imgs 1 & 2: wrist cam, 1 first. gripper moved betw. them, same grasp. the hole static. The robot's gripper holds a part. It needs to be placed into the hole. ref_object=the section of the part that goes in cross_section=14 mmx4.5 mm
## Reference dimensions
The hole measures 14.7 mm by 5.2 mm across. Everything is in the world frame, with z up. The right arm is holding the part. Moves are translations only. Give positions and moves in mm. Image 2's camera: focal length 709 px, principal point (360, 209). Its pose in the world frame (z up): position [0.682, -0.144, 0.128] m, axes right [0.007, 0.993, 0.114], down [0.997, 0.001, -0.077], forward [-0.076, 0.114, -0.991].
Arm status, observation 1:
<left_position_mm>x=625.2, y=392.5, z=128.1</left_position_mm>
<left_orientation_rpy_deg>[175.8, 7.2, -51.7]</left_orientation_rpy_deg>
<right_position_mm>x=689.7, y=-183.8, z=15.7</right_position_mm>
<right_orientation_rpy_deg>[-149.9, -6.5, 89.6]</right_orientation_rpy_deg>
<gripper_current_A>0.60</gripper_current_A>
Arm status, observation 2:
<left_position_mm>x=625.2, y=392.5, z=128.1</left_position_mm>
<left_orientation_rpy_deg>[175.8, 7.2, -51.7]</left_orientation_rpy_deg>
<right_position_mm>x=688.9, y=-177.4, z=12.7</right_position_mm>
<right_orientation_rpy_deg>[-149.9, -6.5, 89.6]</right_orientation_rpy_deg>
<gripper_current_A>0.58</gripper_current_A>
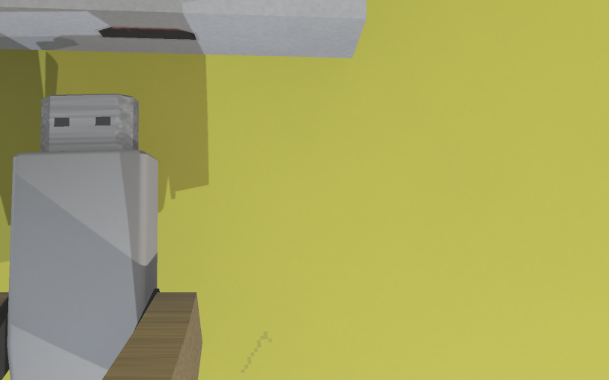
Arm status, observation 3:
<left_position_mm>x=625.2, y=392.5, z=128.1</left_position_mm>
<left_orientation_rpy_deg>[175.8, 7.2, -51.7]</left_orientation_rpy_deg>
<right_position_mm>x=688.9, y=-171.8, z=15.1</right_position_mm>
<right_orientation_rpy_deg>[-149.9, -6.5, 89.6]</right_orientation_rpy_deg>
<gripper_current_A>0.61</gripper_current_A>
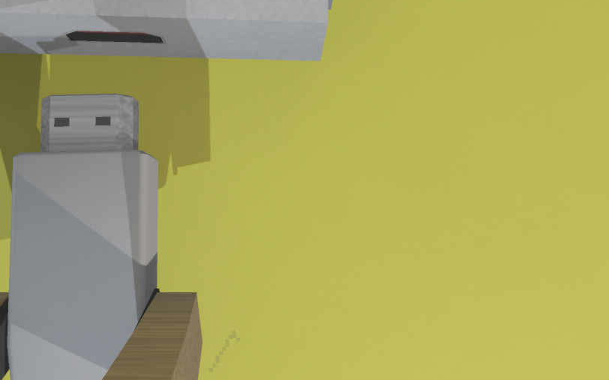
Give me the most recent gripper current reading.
0.61 A
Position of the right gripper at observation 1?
x=689.7, y=-183.8, z=15.7
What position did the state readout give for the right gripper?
x=688.9, y=-171.8, z=15.1
